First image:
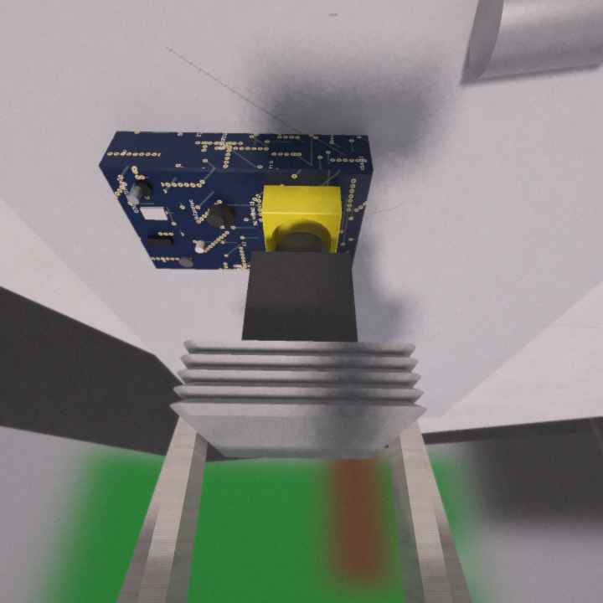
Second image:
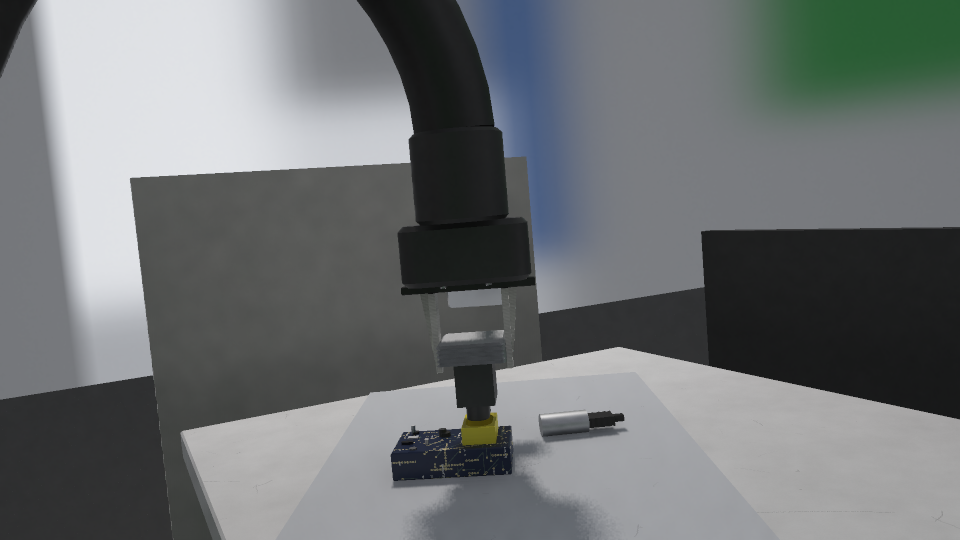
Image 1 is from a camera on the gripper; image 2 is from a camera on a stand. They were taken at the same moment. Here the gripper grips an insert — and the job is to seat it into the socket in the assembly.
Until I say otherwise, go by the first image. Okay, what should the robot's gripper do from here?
It's lined up and straight, so guide it straight in.
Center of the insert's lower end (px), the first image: [301, 260]
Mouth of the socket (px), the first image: [301, 253]
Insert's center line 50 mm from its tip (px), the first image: [298, 400]
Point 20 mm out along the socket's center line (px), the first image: [300, 299]
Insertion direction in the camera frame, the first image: [0.01, -0.84, 0.54]
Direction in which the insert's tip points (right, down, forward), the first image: [0.01, -0.84, 0.54]
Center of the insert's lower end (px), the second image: [479, 415]
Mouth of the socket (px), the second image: [479, 420]
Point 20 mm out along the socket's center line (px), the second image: [477, 394]
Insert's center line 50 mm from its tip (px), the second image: [473, 352]
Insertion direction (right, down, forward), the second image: [0.08, 0.99, 0.08]
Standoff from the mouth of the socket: 3.4 mm
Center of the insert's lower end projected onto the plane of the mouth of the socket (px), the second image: [479, 420]
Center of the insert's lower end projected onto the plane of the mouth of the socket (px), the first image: [301, 253]
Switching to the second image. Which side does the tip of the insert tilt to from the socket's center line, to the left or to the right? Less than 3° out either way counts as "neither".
neither
